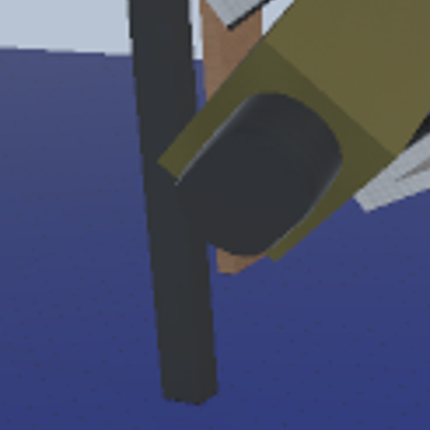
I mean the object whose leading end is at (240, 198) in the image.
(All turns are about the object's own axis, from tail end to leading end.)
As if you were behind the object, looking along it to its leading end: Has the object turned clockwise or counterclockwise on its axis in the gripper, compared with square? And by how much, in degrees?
clockwise, 16.9°
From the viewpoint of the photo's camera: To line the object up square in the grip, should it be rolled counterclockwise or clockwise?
clockwise
